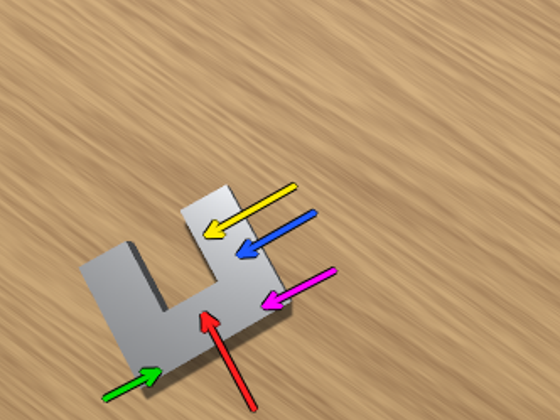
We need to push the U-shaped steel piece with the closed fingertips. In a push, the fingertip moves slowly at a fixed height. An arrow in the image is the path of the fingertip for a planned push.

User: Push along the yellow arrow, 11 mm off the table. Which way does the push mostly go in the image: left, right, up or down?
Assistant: left

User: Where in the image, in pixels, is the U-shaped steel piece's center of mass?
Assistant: (190, 290)

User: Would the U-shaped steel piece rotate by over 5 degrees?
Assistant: Yes.
